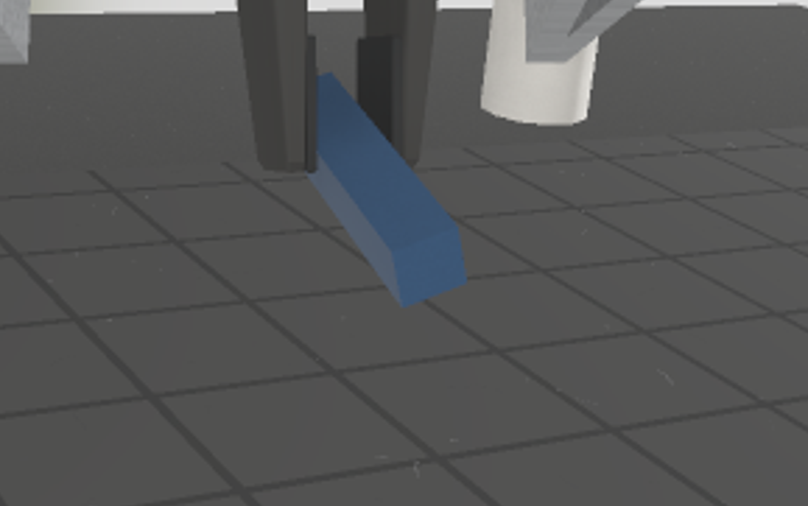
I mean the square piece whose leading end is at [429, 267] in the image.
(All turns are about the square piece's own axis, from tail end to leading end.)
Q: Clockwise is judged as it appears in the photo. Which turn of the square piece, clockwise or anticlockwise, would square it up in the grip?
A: clockwise
